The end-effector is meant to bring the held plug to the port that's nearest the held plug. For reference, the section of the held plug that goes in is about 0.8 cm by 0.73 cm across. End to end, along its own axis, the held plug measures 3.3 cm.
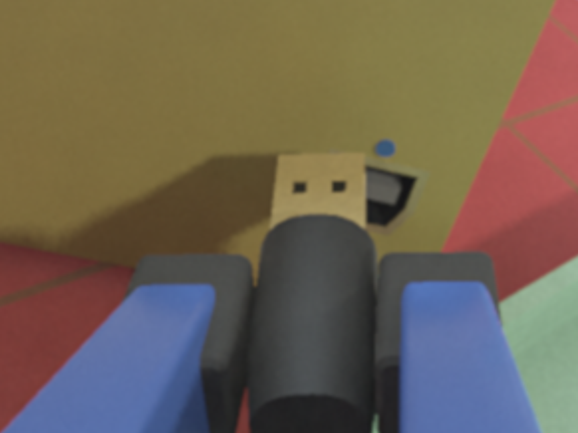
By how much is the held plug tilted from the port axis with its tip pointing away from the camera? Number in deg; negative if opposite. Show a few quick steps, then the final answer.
If it were straight, the held plug would be seen about 41° from end-on
It's seen about 34° from end-on
Its tail end leans 41 - 34 = 7° closer to the camera, so its tip points farther from the camera
=> 7
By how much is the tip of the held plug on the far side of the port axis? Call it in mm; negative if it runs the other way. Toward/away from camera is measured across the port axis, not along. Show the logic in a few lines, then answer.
Tip at (324, 184), port at (368, 195)
Gap along the axis ≈ 6.9 mm
Pushed straight in, it lands at (327, 139)
Its miss has a component of 53.5 px closer to the camera
Scale that way ≈ 7.47 px/mm
Offset = 53.5 / 7.47 = 7.2 mm
=> -7.2
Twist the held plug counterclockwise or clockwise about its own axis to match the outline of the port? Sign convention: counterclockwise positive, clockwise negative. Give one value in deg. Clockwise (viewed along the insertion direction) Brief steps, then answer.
Across its tip, its midline runs from (282, 185) to (365, 183)
Matched to the port, that would run from (283, 175) to (364, 193)
So it's rolled about 17° counterclockwise
=> -17
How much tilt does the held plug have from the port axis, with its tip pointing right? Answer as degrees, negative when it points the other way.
-1
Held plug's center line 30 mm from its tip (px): (311, 413)
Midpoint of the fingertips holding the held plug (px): (317, 291)
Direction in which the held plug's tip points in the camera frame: [-0.03, -0.67, 0.74]
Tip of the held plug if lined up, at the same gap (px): (367, 240)
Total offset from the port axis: 8.5 mm
